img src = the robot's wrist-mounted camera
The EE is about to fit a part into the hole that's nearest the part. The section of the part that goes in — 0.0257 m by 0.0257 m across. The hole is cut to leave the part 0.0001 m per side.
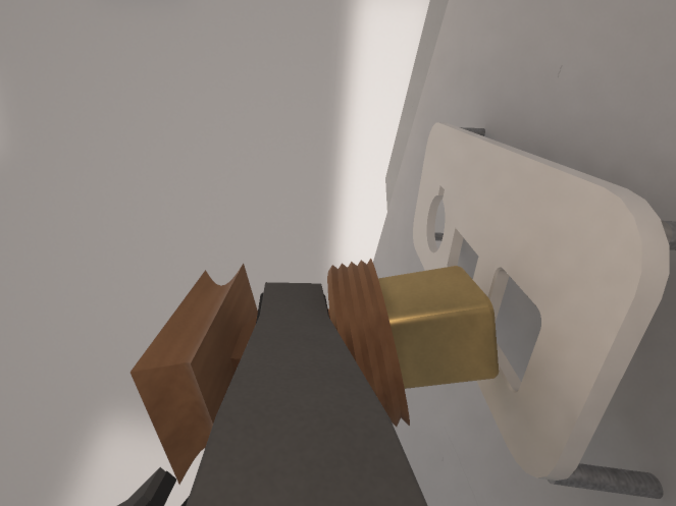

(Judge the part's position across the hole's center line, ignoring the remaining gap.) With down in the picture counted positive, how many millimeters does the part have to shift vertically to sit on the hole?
1.7 mm
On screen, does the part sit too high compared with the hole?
Yes
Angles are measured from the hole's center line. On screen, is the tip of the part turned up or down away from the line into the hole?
up
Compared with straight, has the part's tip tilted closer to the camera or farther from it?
Closer to the camera.
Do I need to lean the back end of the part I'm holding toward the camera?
Yes.
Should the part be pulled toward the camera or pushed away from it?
pulled
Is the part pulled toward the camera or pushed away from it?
pushed
